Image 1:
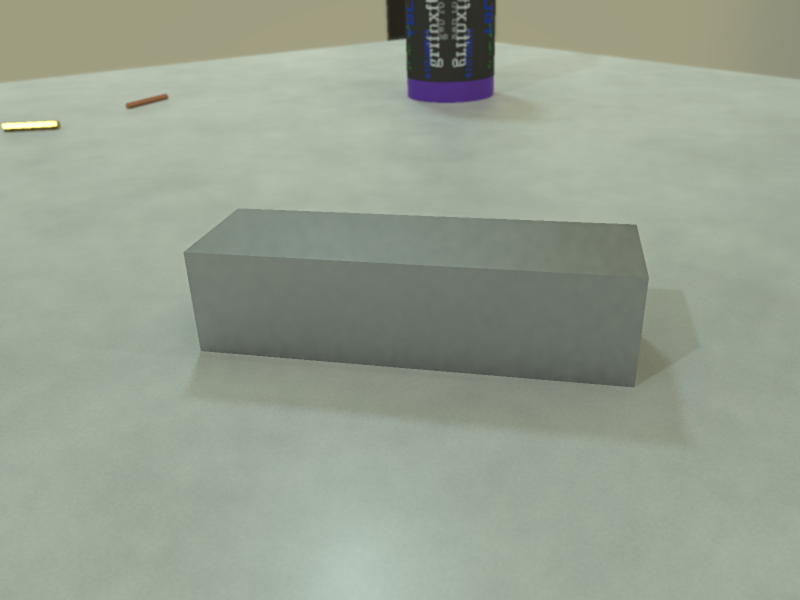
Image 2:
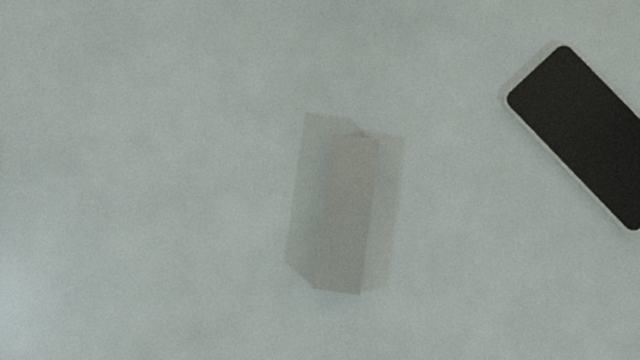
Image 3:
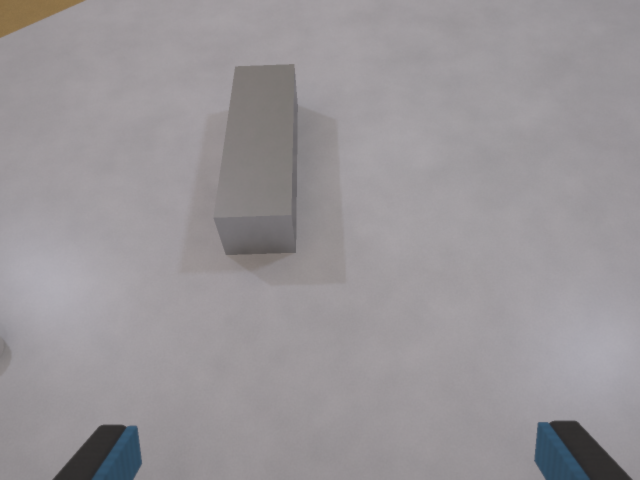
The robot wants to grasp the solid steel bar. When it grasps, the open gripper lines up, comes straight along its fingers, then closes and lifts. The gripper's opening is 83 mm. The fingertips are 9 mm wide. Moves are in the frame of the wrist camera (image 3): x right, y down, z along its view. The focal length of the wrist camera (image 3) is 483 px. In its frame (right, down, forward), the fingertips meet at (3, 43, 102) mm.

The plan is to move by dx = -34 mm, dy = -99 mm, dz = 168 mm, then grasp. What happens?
It's held firmly, and lifts cleanly.

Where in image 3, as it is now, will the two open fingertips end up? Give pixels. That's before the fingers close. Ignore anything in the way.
(191, 141) and (339, 138)

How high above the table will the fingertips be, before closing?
28 mm
